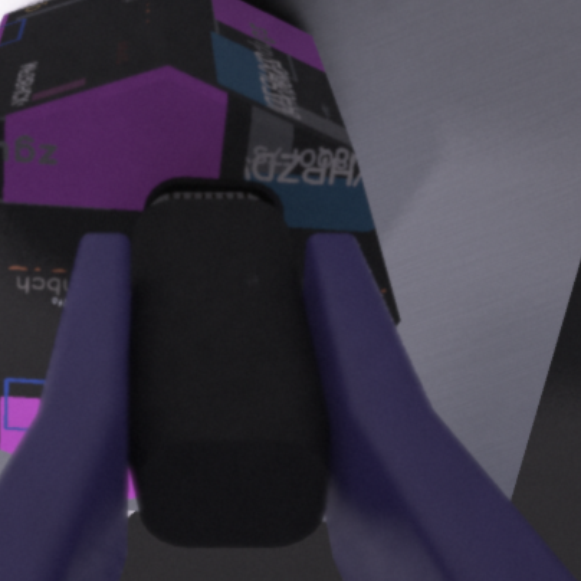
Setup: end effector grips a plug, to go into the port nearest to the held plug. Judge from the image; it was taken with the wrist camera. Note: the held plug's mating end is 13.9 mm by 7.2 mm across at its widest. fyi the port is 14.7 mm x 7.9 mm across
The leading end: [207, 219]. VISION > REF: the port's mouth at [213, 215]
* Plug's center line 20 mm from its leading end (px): [216, 317]
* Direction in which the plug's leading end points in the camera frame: [0.00, -0.47, 0.88]
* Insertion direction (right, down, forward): [0.00, -0.47, 0.88]
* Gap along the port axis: 1 mm
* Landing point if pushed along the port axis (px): [206, 214]
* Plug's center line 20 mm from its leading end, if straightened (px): [216, 317]
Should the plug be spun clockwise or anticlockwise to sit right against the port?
clockwise
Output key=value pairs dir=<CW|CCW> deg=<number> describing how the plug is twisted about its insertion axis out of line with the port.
dir=CCW deg=4
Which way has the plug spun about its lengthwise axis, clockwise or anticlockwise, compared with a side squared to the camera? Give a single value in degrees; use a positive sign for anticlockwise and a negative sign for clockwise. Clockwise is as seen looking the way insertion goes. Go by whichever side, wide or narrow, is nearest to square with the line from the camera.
-6
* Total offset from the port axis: 1 mm
